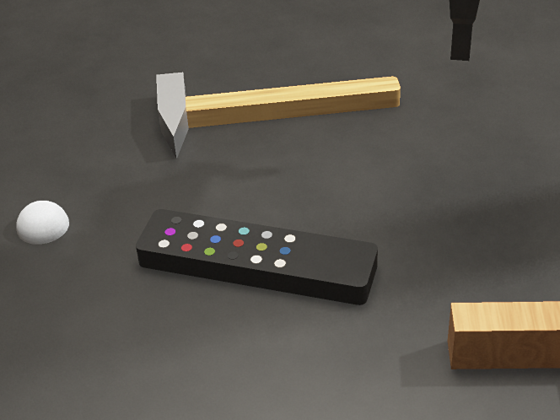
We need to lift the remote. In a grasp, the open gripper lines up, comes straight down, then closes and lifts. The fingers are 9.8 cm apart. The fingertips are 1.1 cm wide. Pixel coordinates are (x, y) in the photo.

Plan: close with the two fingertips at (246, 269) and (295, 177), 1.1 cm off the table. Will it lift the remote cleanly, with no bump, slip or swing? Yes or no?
No
